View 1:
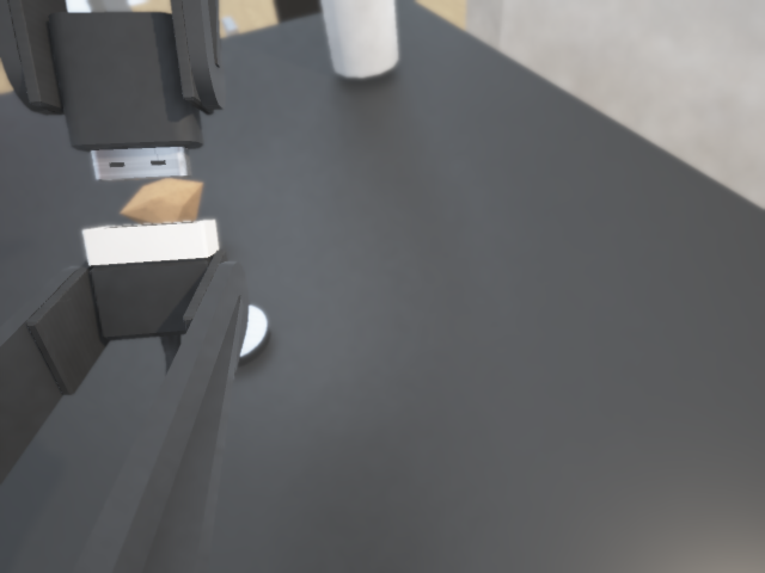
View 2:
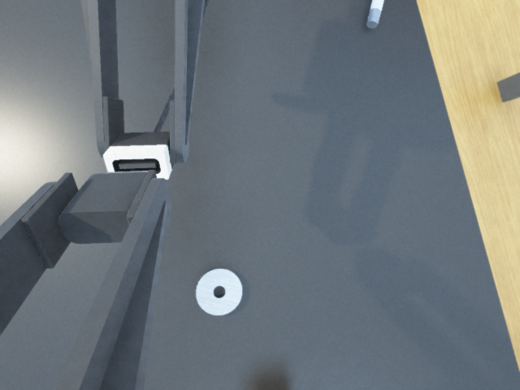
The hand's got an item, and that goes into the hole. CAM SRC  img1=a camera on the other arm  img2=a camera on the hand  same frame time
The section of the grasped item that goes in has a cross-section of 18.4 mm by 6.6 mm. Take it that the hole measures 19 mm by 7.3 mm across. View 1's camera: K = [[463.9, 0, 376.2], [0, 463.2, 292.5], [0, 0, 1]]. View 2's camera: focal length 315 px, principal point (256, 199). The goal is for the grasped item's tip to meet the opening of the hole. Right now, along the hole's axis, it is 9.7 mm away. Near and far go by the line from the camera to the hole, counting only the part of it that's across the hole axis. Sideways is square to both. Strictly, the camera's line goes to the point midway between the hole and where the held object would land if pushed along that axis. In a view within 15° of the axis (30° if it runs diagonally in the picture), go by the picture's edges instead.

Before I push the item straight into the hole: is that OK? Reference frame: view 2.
Yes. It's lined up and straight, so push it straight in.
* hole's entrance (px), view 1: (153, 224)
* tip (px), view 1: (145, 178)
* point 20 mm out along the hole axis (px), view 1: (137, 128)
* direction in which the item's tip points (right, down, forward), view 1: [0.05, 0.97, 0.22]
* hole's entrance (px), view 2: (136, 167)
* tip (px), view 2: (130, 178)
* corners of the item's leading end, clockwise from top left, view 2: (103, 171), (152, 170), (155, 185), (108, 187)
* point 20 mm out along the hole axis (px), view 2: (121, 192)
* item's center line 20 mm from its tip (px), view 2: (112, 208)
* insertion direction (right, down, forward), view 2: [-0.05, -0.55, 0.84]
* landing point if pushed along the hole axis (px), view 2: (136, 167)
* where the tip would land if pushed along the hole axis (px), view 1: (153, 224)
